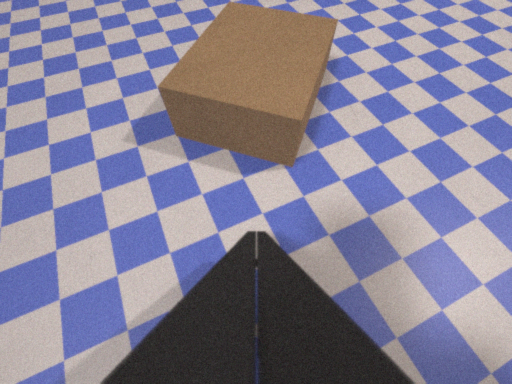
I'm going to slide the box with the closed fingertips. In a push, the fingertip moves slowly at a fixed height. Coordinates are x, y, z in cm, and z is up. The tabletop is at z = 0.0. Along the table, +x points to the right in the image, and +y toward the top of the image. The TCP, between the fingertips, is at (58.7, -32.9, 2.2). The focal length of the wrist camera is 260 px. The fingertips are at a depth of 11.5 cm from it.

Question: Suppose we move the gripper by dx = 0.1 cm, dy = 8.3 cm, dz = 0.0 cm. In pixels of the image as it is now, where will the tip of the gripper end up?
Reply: (258, 112)

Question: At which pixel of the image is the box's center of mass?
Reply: (258, 77)

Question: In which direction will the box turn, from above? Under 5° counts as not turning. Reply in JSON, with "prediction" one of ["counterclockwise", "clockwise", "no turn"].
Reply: {"prediction": "no turn"}
